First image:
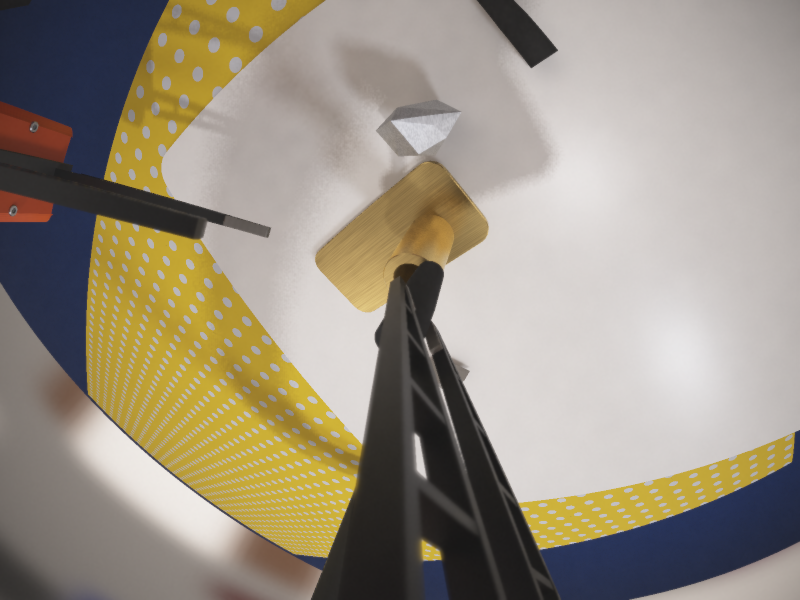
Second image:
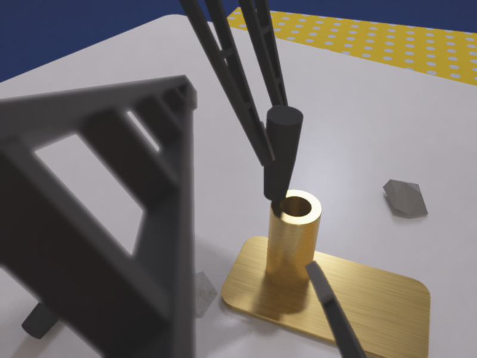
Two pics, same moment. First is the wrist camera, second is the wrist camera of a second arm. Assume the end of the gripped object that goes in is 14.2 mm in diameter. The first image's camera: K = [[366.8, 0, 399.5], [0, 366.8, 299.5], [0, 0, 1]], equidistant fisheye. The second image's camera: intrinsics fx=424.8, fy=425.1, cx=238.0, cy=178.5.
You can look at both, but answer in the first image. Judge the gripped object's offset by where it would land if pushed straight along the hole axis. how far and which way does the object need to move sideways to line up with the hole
6.6 mm left
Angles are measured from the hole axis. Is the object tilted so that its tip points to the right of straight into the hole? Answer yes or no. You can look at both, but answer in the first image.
yes
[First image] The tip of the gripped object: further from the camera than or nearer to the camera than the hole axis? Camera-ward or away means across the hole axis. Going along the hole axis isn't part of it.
Nearer
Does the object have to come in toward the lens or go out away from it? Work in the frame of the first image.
out
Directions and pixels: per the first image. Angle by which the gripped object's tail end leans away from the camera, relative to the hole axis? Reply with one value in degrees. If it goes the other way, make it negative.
2
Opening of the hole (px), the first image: (410, 279)
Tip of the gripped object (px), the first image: (430, 272)
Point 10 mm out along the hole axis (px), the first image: (404, 291)
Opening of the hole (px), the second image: (296, 206)
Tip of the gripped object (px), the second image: (275, 193)
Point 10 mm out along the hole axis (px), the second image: (298, 189)
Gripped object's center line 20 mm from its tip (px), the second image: (279, 160)
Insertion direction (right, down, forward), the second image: [-0.01, 0.78, 0.63]
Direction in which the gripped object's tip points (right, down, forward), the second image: [-0.04, 0.76, 0.65]
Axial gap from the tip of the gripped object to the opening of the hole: 3.1 mm
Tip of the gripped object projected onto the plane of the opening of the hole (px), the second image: (274, 198)
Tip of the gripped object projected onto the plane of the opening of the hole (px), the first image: (432, 269)
